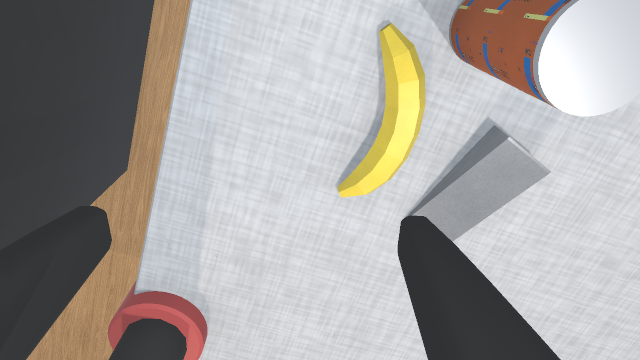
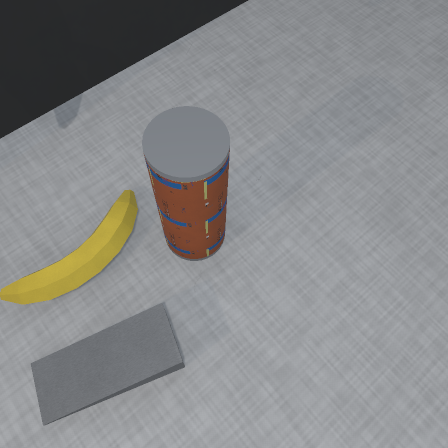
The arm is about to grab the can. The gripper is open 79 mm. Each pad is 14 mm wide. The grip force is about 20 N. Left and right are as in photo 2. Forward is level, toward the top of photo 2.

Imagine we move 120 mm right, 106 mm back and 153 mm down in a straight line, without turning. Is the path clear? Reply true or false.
true
